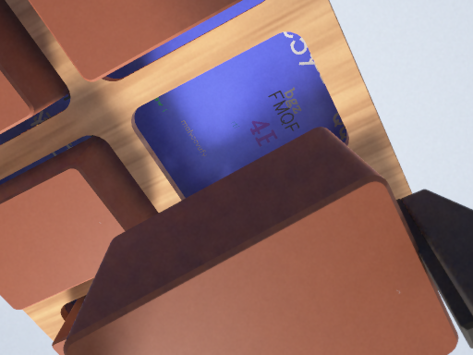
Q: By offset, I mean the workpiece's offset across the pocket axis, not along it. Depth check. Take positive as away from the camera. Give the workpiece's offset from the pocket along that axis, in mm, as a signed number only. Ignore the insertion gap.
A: +11.1
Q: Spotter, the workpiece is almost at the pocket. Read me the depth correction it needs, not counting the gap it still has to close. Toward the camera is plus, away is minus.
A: +11.1 mm
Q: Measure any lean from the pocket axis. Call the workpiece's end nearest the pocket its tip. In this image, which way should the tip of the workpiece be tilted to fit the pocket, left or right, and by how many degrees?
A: Right, 7 degrees
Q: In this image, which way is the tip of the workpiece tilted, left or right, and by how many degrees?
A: Left, 7 degrees
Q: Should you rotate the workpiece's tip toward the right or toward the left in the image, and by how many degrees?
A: Toward the right, 7°
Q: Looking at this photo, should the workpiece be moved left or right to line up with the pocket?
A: It should be moved left.
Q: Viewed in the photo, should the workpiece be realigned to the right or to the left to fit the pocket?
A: Left
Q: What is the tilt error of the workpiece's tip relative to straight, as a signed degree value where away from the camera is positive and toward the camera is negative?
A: +7°
